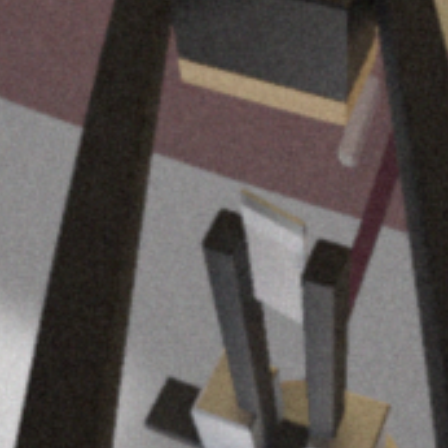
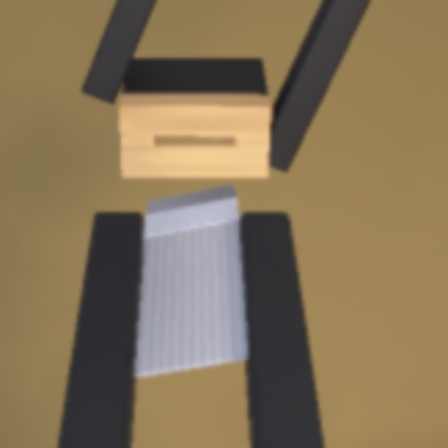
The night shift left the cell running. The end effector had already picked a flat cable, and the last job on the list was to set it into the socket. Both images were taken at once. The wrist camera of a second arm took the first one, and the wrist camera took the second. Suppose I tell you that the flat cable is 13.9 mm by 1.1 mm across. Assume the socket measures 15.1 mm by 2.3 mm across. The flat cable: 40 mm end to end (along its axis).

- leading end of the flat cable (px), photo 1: [272, 206]
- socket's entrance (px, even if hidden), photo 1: [279, 70]
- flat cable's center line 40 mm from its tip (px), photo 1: [282, 311]
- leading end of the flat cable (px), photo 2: [191, 195]
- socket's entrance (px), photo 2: [194, 142]
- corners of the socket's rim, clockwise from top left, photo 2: [154, 136], [235, 137], [235, 148], [154, 147]
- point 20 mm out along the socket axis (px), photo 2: [194, 197]
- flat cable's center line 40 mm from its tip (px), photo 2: [191, 365]
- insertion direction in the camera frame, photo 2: [-0.01, -0.56, 0.83]
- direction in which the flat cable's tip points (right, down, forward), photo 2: [-0.01, -0.56, 0.83]
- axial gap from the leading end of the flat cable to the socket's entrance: 30.0 mm
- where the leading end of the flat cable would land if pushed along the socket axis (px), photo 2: [192, 112]
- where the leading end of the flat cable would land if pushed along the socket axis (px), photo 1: [261, 96]
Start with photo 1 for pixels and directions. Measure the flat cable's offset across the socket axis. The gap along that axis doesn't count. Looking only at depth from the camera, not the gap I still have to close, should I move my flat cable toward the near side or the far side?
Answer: Toward the far side.
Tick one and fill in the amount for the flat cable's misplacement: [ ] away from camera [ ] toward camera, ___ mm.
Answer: Toward camera, 5.3 mm
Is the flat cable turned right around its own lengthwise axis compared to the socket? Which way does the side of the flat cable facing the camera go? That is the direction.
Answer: no
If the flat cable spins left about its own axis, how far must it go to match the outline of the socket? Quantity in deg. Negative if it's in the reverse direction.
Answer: -13
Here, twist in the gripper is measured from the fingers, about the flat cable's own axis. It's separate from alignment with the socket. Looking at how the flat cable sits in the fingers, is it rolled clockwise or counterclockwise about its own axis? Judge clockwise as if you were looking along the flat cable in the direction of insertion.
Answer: counterclockwise
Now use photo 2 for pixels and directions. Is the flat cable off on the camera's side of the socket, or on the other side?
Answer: the camera's side
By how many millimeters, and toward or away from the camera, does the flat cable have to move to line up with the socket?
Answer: 6.2 mm away from the camera.
